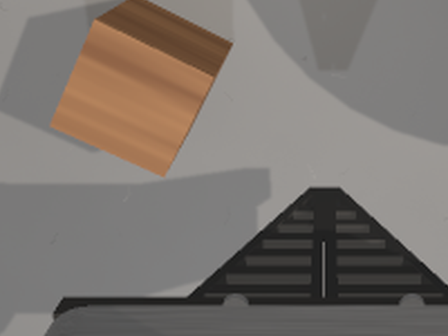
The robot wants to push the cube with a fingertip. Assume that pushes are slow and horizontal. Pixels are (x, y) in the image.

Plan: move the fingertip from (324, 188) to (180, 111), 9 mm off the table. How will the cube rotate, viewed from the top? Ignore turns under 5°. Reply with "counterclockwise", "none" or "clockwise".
clockwise
